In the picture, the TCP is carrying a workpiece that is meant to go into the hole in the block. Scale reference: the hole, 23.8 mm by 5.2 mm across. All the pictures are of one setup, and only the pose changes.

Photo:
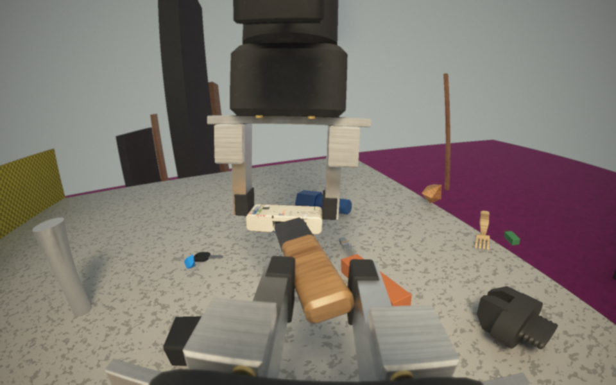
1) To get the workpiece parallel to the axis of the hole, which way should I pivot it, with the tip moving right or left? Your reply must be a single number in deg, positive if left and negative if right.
-14
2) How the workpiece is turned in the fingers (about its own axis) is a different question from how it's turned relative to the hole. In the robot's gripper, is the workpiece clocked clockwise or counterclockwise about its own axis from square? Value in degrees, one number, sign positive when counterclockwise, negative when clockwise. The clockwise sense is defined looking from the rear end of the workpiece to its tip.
15
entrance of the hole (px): (289, 225)
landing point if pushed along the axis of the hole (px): (288, 218)
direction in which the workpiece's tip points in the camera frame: [-0.22, -0.24, 0.95]

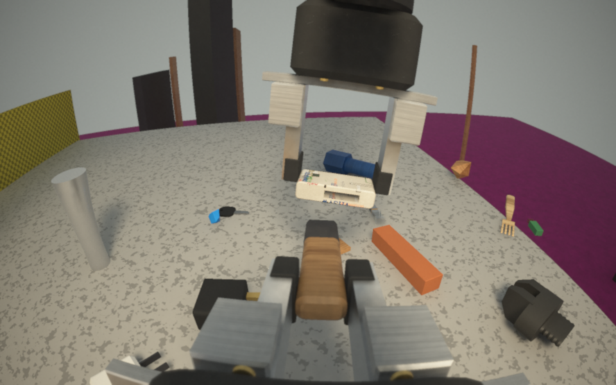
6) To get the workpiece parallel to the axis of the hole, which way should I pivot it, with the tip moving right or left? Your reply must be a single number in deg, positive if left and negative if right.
-3
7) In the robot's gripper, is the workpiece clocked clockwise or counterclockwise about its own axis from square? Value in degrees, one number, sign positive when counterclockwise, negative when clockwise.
0
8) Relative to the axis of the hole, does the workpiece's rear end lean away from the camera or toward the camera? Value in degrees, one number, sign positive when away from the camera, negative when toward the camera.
-9
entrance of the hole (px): (341, 196)
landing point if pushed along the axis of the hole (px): (321, 218)
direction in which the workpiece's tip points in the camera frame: [0.04, -0.24, 0.97]

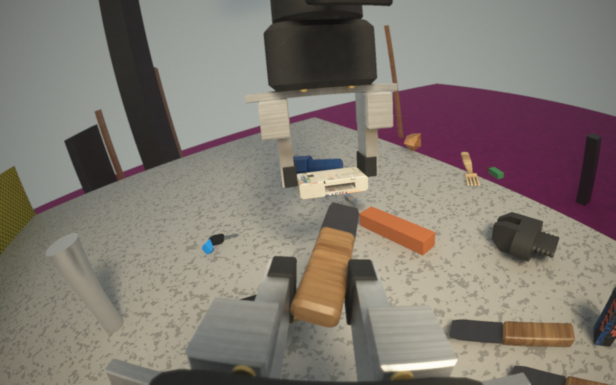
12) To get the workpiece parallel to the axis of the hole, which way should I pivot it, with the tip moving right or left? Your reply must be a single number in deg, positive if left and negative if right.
21
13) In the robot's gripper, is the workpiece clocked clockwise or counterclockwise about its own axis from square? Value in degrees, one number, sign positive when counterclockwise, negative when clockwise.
-9
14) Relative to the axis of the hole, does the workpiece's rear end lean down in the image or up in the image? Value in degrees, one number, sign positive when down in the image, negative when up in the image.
2
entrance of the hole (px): (340, 187)
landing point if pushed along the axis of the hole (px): (334, 190)
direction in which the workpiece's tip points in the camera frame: [0.22, -0.37, 0.91]

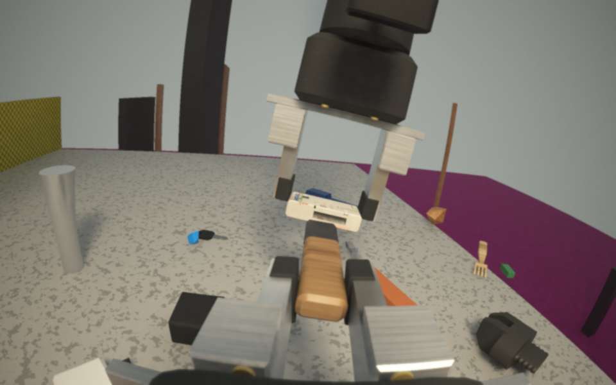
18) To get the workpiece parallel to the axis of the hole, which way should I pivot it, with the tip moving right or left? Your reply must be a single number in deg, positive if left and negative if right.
0
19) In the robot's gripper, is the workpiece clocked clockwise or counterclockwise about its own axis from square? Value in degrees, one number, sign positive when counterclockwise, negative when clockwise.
-9
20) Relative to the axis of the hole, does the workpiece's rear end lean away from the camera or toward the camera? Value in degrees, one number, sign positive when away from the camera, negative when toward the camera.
0
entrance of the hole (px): (329, 218)
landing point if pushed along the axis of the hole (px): (321, 219)
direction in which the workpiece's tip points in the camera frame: [0.04, -0.23, 0.97]

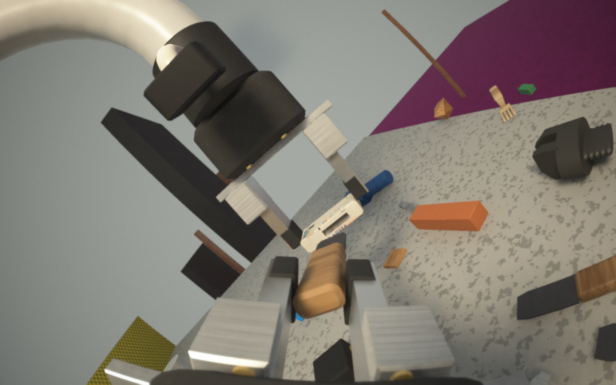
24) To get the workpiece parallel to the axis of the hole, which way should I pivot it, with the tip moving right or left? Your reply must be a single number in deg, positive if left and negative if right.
3
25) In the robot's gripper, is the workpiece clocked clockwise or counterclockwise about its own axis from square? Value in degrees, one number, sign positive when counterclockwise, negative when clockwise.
26
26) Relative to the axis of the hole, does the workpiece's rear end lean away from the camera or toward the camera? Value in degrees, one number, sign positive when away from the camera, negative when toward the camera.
-7
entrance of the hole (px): (336, 224)
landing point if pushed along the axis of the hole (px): (332, 228)
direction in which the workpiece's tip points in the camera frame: [0.13, -0.10, 0.99]

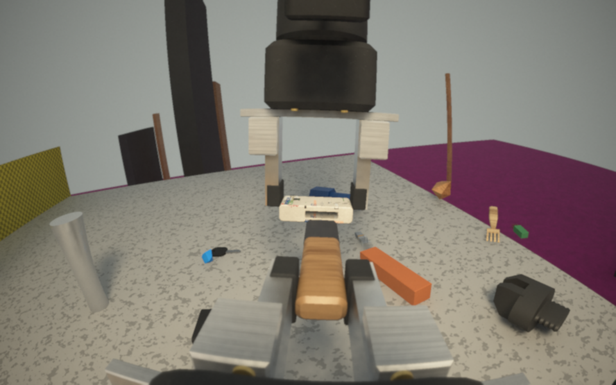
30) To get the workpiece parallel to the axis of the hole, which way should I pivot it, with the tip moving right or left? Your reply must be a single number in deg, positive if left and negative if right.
0
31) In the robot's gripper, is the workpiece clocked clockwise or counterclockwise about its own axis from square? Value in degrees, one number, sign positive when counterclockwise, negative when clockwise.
0
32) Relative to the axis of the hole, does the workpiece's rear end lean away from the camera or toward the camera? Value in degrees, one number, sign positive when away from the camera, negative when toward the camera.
0
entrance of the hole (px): (321, 214)
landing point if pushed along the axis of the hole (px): (321, 214)
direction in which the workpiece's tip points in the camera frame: [0.04, -0.24, 0.97]

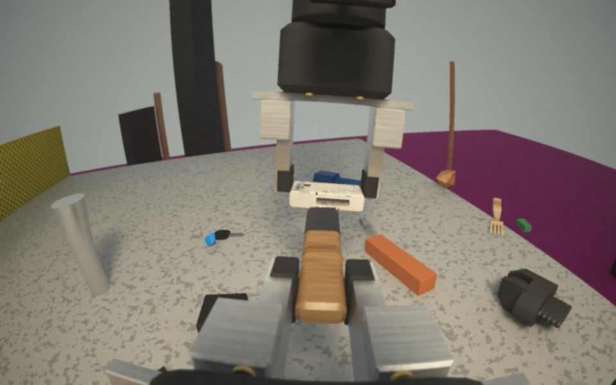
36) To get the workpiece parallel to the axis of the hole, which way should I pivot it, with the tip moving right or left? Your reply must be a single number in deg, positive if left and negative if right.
0
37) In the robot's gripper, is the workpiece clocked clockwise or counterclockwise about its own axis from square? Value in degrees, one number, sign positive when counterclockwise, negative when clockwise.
0
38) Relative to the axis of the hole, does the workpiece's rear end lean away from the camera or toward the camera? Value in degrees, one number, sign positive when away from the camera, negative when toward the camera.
3
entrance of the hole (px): (332, 202)
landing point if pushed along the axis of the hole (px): (322, 201)
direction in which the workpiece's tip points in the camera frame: [0.05, -0.35, 0.94]

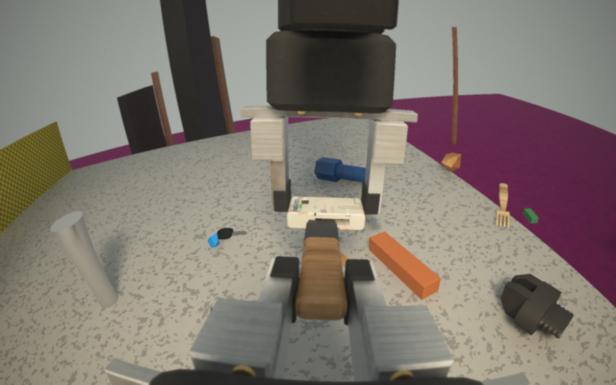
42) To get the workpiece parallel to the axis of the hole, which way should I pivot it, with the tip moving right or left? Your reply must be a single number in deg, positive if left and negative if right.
-1
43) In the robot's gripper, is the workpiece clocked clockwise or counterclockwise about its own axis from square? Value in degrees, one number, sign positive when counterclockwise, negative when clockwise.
0
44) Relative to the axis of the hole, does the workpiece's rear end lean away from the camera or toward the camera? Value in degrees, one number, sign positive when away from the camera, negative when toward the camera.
-10
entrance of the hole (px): (332, 222)
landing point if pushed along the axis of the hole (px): (321, 220)
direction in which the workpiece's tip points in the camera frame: [0.04, -0.24, 0.97]
